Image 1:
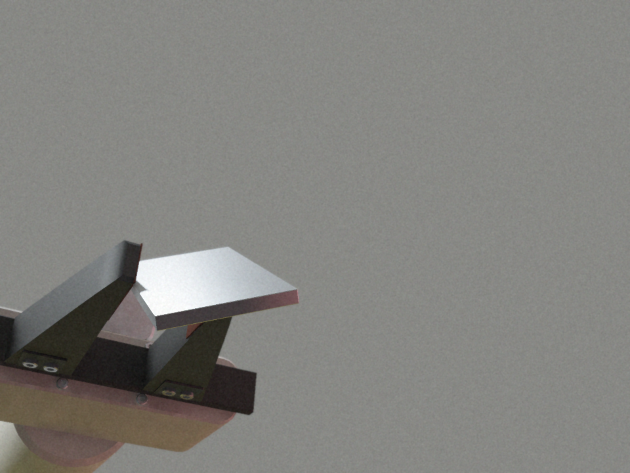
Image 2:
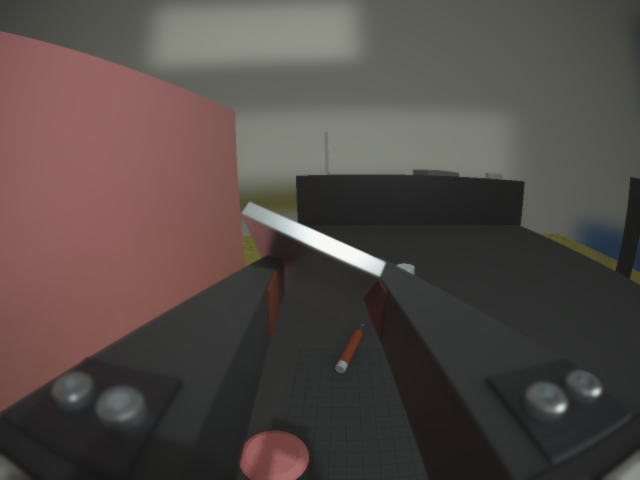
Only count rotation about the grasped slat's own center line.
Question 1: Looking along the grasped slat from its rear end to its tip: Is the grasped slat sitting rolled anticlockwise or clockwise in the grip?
clockwise
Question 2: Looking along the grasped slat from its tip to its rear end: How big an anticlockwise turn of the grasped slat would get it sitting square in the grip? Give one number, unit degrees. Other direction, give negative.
-25
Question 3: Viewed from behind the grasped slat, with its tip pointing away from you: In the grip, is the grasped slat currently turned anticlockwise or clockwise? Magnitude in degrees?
clockwise, 25°
